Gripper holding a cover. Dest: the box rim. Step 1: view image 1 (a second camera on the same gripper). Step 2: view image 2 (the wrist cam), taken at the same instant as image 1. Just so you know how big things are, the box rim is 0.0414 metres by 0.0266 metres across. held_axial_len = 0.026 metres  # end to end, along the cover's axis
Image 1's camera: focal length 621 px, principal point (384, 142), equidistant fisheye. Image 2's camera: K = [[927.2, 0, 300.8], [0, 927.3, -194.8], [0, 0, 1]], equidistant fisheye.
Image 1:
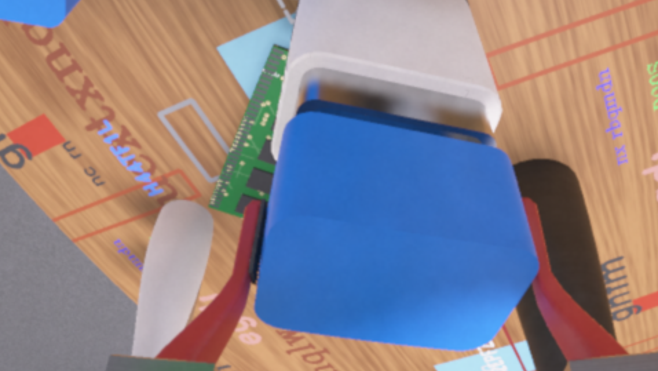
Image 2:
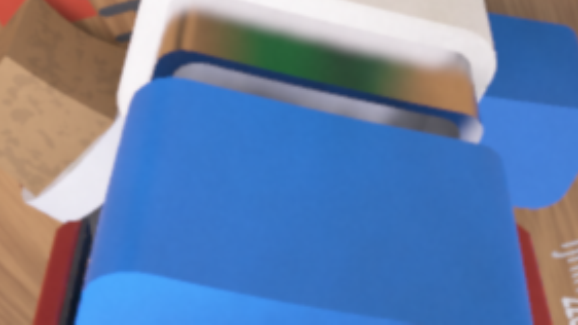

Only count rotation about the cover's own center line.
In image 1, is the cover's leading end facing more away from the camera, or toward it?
Away
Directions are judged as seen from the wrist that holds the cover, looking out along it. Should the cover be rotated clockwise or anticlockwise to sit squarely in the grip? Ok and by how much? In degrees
Anticlockwise, 16°
